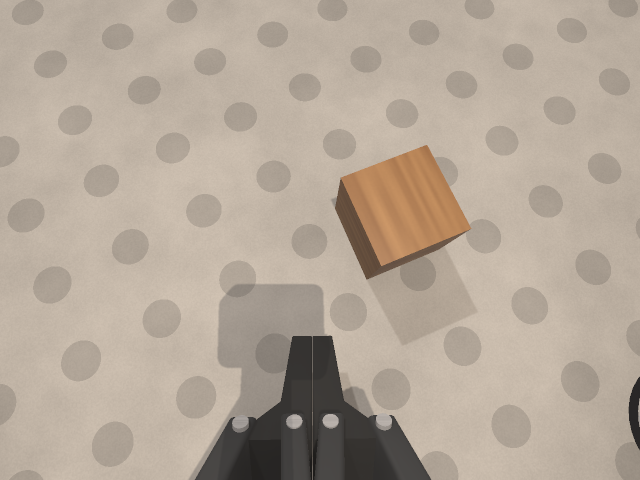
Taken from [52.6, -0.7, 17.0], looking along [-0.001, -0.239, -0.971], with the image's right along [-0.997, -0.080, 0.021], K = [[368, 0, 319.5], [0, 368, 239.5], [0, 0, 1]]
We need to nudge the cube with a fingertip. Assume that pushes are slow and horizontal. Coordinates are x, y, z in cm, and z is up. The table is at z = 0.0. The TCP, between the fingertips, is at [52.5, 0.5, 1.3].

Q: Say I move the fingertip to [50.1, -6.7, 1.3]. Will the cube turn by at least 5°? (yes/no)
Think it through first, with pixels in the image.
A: The push goes from [312, 359] to [379, 197].
In the image, it goes mostly up.
The center of mass is at [394, 217]. Projected to the push's height, it's at [391, 221].
The push's line passes left of the center of mass.
Pushing up, left of the center of mass, turns it clockwise.
Answer: yes

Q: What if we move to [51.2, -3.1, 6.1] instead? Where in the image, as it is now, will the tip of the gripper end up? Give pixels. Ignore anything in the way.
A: [365, 251]

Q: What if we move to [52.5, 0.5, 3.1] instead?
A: [312, 363]
